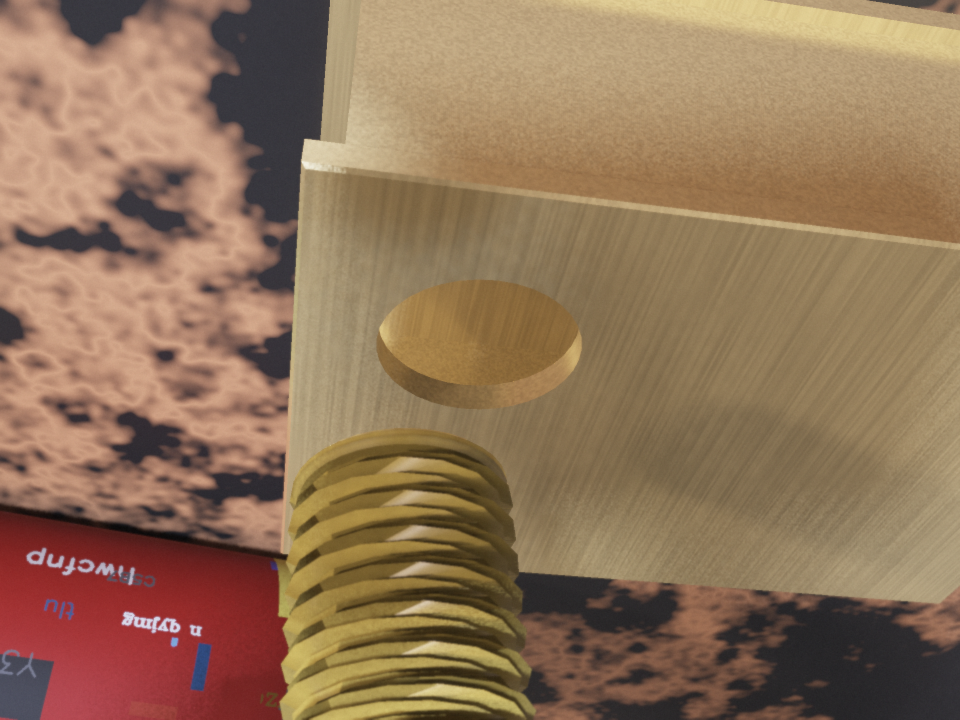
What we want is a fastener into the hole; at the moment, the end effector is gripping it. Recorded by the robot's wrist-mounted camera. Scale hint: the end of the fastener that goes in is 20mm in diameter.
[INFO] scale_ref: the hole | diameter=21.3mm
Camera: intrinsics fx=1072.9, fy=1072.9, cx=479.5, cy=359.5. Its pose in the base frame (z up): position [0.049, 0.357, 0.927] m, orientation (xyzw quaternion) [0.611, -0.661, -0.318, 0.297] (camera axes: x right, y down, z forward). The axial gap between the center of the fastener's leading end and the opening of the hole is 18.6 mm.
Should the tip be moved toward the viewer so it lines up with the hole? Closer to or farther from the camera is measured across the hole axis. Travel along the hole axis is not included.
No

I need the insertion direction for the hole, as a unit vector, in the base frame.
[0.00, 0.00, -1.00]

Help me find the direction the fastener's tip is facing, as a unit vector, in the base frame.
[0.00, 0.07, -1.00]

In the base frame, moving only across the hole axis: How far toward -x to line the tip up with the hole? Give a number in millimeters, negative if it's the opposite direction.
4.0

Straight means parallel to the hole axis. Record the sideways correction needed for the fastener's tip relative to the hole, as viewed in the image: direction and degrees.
Right, 4°
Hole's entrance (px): (479, 349)
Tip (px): (400, 485)
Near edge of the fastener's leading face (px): (398, 428)
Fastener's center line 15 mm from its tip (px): (405, 642)
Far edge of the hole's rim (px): (475, 409)
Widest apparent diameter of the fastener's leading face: 201 px
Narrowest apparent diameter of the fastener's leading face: 108 px
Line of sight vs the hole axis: 51 degrees
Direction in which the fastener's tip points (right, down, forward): [-0.07, -0.78, 0.62]
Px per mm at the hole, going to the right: 9.7
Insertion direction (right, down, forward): [0.00, -0.78, 0.62]
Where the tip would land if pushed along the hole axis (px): (408, 328)
